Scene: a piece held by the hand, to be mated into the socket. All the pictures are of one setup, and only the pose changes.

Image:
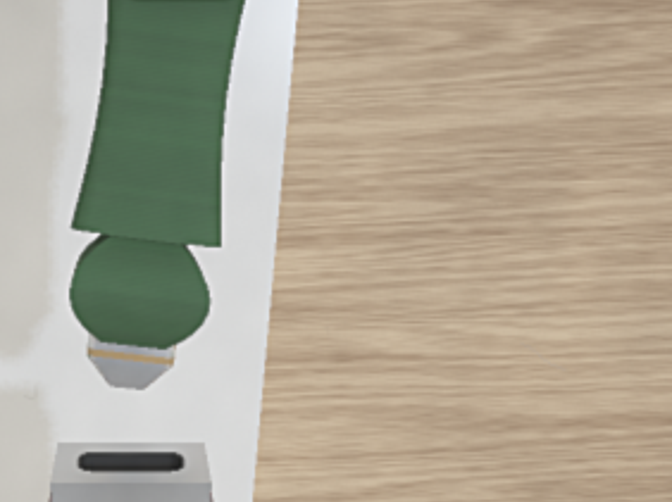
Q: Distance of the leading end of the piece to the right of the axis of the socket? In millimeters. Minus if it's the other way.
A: -0.7
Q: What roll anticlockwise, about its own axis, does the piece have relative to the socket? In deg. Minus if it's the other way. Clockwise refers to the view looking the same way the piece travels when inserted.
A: 0.4

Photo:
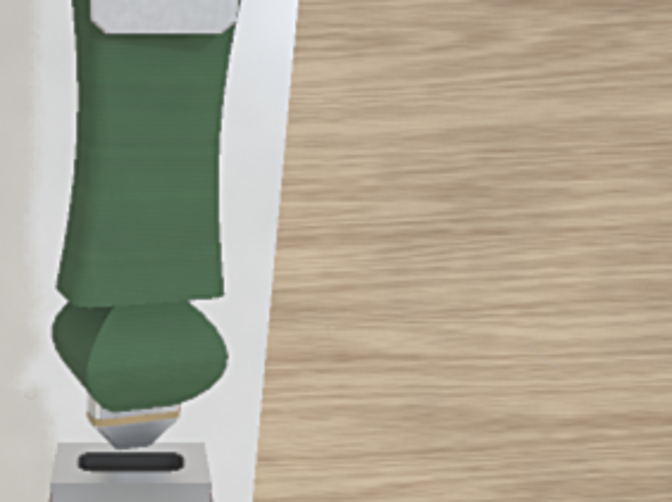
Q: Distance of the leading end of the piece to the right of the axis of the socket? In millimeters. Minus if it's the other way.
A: 0.1
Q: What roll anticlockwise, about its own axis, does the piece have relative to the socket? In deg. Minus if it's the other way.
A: 20.7

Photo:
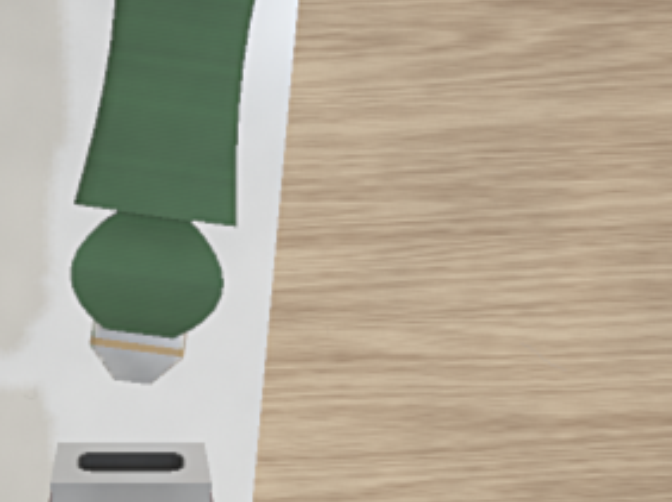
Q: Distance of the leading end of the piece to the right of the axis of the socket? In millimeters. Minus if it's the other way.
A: 0.2
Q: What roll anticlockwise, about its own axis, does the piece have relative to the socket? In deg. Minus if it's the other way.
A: -1.6

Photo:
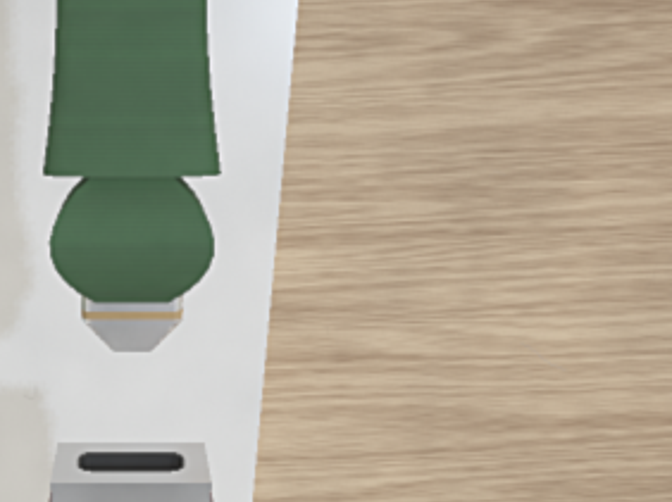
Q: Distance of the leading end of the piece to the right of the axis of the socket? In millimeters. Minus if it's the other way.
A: 0.2
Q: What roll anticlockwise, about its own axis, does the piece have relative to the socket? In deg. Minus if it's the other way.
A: 0.0

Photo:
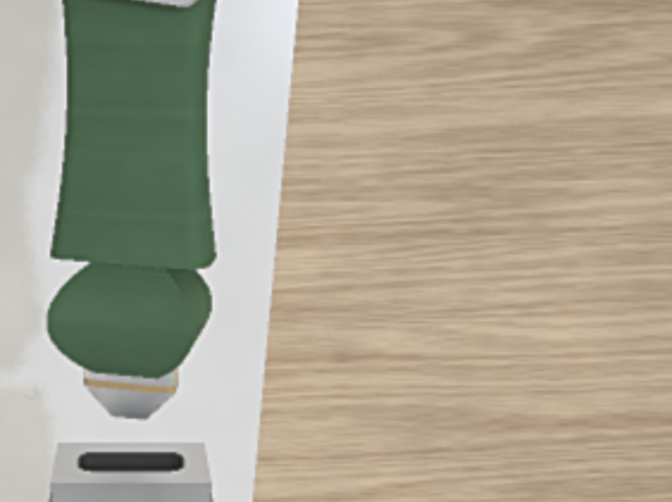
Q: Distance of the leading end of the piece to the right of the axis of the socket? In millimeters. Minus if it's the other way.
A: -0.1
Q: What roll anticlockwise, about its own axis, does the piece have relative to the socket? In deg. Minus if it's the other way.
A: -13.4

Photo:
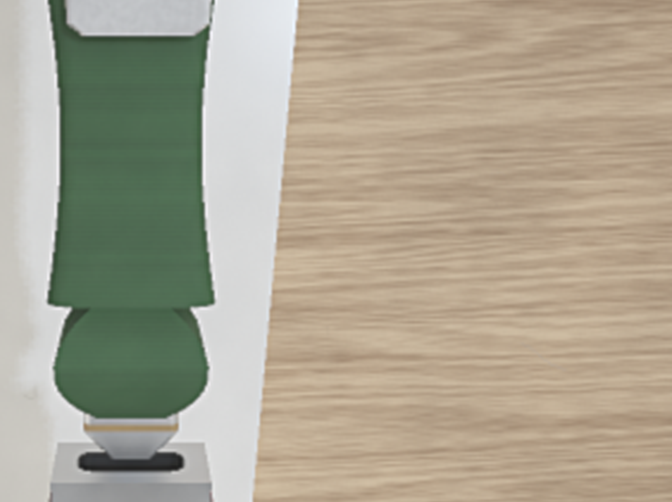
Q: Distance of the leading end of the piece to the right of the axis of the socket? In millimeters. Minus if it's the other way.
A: 0.0
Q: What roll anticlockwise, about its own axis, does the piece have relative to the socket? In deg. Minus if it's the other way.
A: 0.0
